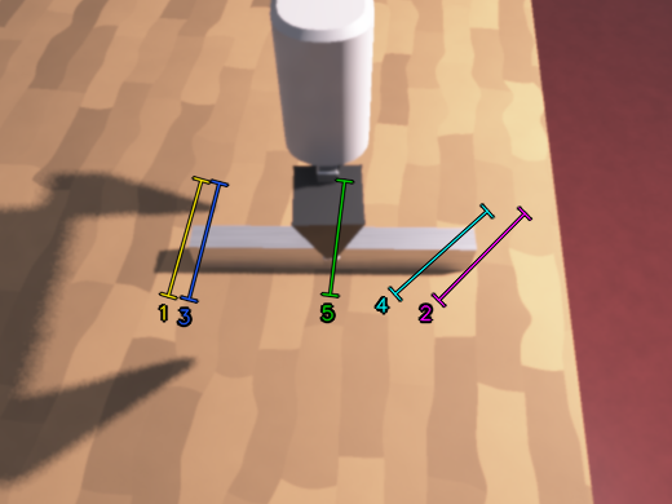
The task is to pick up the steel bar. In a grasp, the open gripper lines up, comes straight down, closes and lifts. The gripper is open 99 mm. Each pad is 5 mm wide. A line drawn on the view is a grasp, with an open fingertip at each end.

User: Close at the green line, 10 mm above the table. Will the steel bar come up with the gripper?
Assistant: Yes
